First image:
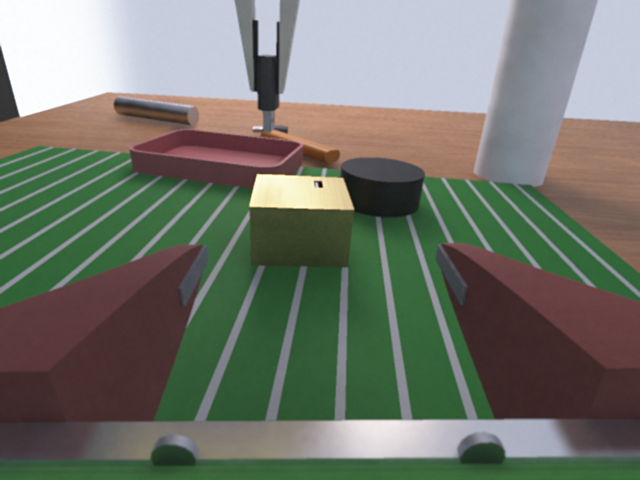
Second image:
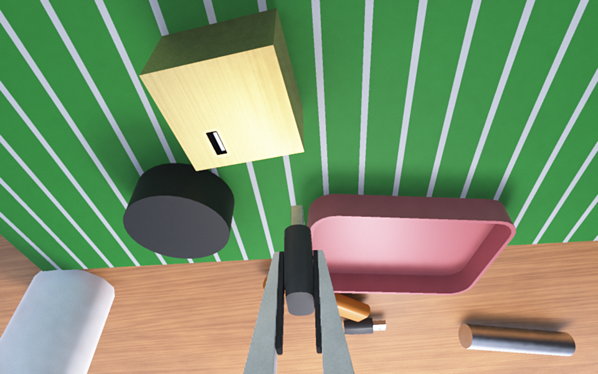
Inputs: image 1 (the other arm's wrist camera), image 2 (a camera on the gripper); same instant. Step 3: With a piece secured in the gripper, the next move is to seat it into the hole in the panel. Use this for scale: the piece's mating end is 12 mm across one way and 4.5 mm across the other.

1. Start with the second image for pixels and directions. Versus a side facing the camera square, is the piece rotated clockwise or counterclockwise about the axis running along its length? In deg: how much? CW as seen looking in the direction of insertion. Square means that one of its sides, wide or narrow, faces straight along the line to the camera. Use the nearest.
3° counterclockwise
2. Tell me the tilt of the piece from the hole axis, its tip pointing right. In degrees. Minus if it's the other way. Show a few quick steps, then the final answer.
Tip at (297, 214)
30 mm back along its center line: (299, 280)
If it were straight, that would be at (298, 280)
The difference has a component of 1.4 px right
At about 2.82 px/mm, that's 1.4 / 2.82 = 0.5 mm
Its rear end leans asin(0.5 / 30) = 1° that way, so its tip points left
Answer: -1
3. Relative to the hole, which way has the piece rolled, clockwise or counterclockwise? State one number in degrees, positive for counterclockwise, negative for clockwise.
-9
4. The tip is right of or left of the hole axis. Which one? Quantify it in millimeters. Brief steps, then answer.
Tip at (297, 214), hole at (216, 143)
Gap along the axis ≈ 22.4 mm
Pushed straight in, it lands at (297, 176)
Its miss has a component of 83.6 px right
Scale that way ≈ 2.33 px/mm
Offset = 83.6 / 2.33 = 35.9 mm
Answer: 35.9 mm right
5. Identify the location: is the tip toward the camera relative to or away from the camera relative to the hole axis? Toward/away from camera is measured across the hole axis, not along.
Away
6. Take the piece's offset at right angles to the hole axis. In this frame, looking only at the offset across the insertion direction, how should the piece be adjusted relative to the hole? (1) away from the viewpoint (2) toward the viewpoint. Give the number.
2
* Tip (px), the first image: (269, 130)
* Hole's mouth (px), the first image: (318, 184)
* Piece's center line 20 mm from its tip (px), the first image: (268, 93)
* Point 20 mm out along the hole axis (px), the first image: (320, 147)
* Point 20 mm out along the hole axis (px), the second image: (208, 177)
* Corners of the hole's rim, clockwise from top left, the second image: (205, 132), (216, 130), (228, 153), (217, 155)
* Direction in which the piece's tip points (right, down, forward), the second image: [-0.02, -0.72, 0.70]
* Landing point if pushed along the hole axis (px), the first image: (269, 168)
